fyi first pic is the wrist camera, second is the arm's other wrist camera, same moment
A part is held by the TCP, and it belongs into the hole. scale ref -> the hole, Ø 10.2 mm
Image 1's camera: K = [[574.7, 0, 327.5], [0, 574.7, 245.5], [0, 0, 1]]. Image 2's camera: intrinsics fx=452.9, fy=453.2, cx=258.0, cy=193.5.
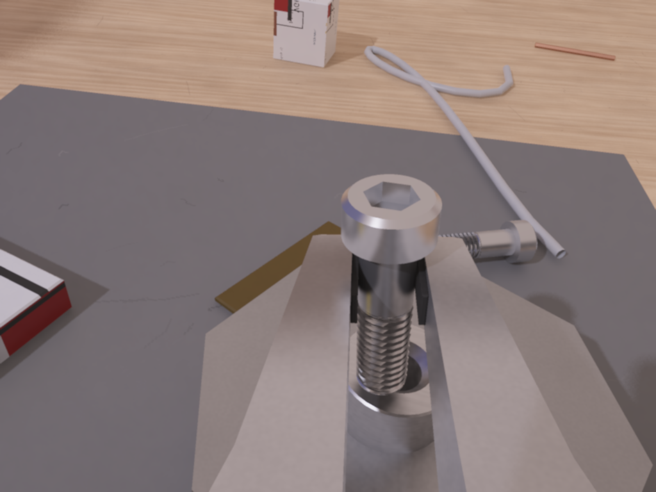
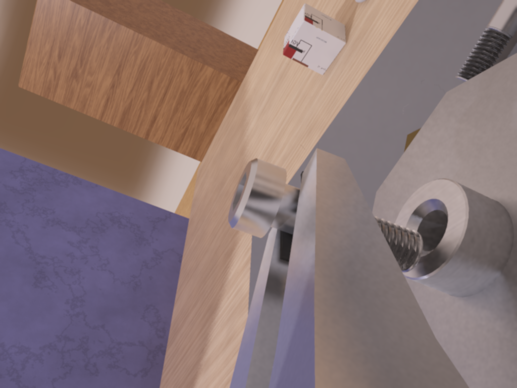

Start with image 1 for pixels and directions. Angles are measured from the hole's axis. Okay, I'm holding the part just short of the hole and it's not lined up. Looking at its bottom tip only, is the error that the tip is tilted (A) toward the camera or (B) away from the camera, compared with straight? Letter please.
A

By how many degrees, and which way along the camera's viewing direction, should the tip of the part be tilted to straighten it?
2° away from the camera

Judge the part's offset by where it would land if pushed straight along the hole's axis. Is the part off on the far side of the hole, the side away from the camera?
No

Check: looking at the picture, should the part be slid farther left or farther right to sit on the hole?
Farther right

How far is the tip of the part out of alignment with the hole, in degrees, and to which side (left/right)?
6 degrees, right

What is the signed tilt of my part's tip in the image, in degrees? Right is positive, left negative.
6°

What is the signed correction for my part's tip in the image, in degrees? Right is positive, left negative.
-6°
